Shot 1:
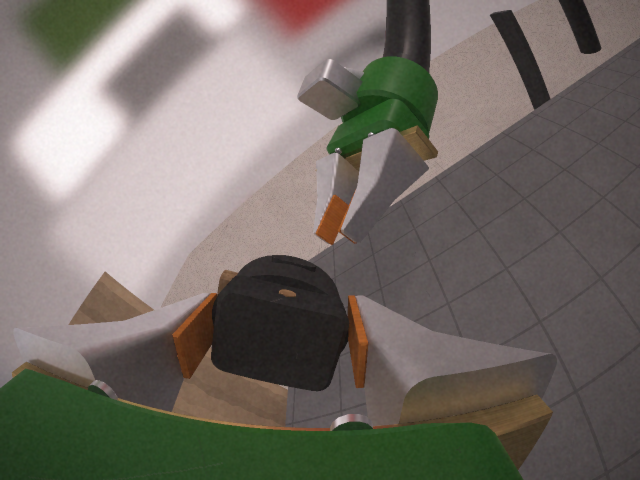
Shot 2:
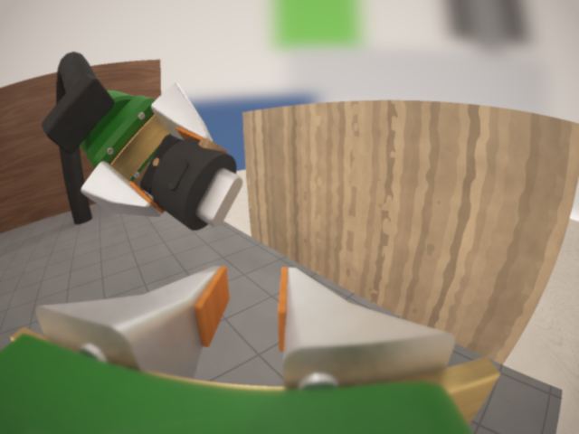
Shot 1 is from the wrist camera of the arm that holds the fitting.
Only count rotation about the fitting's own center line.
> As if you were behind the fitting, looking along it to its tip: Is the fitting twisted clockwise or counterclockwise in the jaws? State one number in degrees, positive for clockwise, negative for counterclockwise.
14
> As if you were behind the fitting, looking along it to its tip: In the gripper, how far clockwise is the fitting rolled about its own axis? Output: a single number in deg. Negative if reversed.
14
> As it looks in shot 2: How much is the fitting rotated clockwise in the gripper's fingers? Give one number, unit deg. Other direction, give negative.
-14
